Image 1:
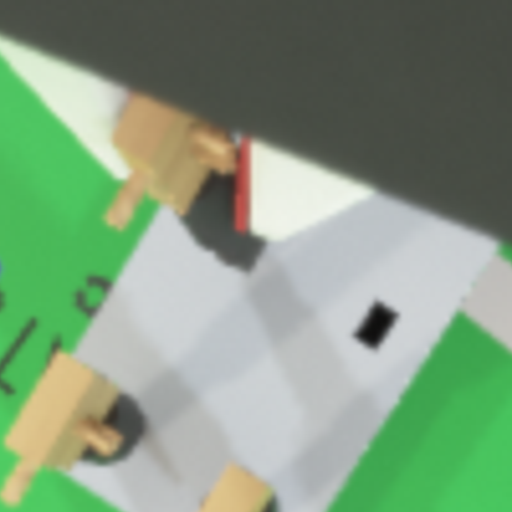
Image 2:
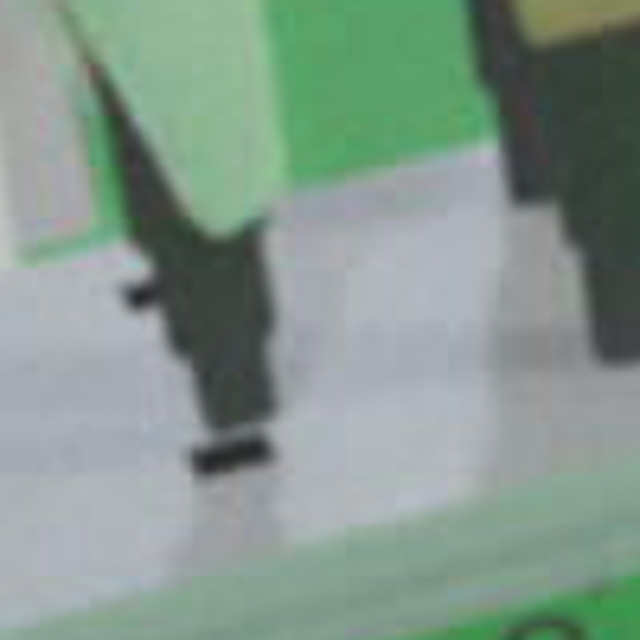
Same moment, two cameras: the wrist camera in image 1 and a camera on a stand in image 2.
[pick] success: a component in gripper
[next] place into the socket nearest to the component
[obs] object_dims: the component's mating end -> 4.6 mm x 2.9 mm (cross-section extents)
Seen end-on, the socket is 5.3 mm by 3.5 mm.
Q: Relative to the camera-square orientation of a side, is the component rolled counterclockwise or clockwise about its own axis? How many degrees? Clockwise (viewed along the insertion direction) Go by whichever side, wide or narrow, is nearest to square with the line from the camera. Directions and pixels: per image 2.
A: Unclear from this view: probably between 1° clockwise and 33° counterclockwise. I'd look again from closer, or from another side.

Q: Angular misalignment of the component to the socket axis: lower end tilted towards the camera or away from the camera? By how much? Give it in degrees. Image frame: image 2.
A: away, 7°

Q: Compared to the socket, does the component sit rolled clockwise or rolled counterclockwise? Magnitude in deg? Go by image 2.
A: Can't tell exactly from this view: somewhere between 18° clockwise and 14° counterclockwise. A closer look or another angle would help.

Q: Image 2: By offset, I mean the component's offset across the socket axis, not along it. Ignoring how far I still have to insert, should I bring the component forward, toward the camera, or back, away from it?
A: I should bring it forward.

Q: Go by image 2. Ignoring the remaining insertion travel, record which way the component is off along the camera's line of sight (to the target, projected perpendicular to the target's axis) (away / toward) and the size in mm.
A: Away, 1.9 mm

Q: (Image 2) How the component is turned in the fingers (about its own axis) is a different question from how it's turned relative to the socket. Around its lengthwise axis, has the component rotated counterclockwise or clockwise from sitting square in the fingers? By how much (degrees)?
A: Unclear from this view: probably between 31° clockwise and 0°. I'd look again from closer, or from another side.
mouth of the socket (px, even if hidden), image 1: [243, 239]
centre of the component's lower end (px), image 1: [249, 253]
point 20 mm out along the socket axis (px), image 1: [226, 199]
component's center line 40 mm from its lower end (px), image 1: [174, 125]
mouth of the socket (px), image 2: [231, 455]
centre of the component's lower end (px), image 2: [239, 414]
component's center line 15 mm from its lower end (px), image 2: [203, 237]
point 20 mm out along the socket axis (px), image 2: [181, 193]
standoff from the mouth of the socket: 1.6 mm
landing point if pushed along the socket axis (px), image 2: [242, 434]
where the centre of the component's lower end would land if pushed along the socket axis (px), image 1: [250, 256]
